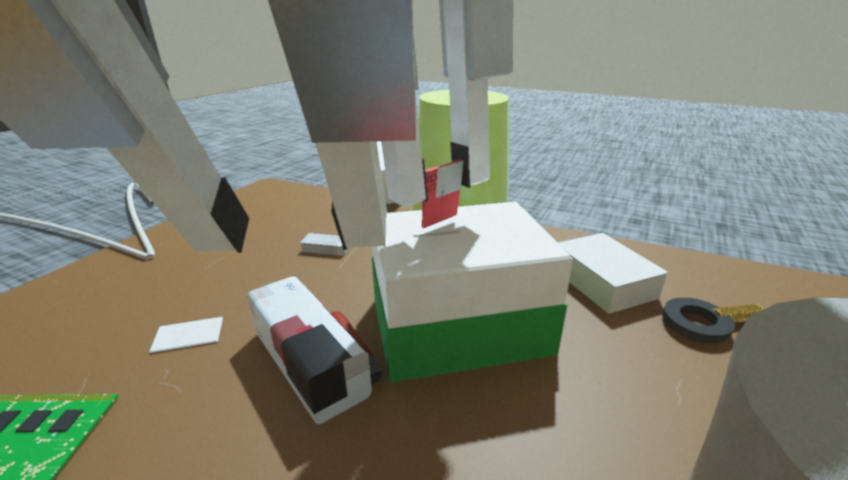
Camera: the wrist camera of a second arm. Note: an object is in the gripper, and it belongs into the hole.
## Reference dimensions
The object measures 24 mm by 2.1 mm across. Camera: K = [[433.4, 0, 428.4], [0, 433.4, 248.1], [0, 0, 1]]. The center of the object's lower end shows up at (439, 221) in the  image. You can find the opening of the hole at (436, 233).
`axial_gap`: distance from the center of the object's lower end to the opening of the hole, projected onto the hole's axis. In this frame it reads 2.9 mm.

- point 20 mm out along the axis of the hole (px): (437, 197)
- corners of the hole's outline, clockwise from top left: (412, 234), (459, 230), (461, 232), (413, 237)
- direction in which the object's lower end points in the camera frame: [-0.06, 0.82, 0.57]

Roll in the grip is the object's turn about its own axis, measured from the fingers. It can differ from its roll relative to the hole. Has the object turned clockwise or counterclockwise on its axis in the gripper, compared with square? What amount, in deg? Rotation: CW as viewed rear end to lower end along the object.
7° counterclockwise
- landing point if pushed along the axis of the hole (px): (439, 226)

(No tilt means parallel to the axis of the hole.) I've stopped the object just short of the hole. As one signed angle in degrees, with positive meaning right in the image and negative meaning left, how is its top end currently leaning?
3°

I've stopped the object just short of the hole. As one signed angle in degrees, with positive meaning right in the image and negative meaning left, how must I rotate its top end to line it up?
-3°
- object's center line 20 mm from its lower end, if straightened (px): (440, 185)

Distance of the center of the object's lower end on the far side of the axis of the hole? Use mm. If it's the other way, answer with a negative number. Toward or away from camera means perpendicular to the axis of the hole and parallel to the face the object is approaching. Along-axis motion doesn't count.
8.6

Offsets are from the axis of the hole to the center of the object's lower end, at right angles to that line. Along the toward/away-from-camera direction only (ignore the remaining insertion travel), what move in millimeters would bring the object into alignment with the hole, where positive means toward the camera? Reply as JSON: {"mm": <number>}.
{"mm": 8.6}

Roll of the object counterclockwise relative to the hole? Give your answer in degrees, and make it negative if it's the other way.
28

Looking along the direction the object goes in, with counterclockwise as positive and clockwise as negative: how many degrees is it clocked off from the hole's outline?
28°

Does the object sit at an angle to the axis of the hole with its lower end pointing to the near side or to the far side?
far side
